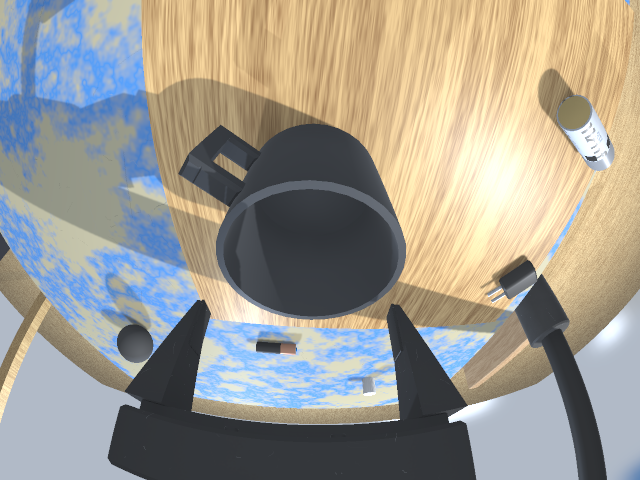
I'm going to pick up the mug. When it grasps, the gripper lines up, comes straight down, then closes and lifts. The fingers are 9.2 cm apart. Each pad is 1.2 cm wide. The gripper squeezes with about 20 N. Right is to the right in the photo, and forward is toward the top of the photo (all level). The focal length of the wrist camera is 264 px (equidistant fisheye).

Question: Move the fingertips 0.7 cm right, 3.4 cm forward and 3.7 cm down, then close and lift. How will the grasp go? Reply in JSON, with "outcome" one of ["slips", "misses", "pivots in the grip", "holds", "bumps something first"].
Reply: {"outcome": "holds"}

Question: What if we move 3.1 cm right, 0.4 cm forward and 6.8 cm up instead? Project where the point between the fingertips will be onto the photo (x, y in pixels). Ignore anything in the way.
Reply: (375, 452)

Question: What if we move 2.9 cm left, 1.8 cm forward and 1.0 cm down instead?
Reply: (234, 270)
